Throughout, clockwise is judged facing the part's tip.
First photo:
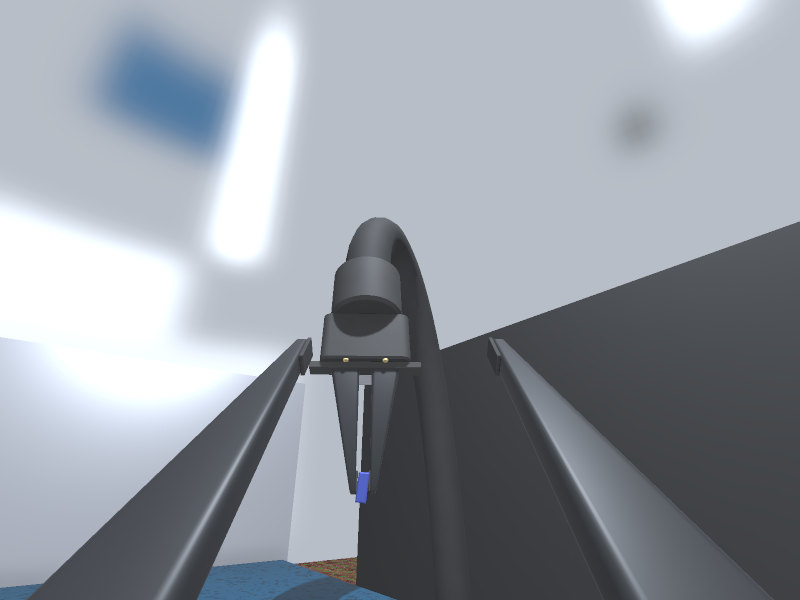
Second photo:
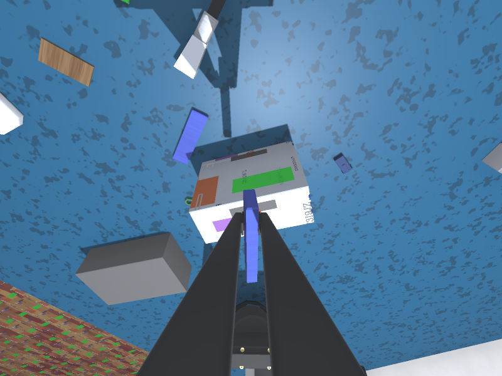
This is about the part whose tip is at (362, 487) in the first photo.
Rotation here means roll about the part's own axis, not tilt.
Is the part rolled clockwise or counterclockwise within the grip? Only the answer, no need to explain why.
Clockwise

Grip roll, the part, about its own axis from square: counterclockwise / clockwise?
Clockwise

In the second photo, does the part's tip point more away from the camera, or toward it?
Away
